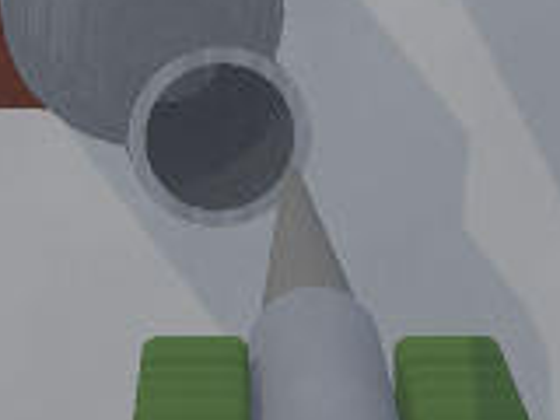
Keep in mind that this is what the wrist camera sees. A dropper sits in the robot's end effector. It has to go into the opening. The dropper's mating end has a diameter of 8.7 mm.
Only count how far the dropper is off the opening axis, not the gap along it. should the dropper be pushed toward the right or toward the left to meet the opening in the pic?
toward the left

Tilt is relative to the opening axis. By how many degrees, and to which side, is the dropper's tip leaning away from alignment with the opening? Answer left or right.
8 degrees, right

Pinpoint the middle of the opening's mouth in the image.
(220, 137)

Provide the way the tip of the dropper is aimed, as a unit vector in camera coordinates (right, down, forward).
[0.00, -0.14, 0.99]

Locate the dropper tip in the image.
(291, 175)

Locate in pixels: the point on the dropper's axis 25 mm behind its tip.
(300, 242)

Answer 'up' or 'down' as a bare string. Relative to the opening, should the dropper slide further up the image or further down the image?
up

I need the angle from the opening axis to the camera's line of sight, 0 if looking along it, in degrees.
15

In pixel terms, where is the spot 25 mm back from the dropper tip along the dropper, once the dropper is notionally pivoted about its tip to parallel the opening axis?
(337, 242)
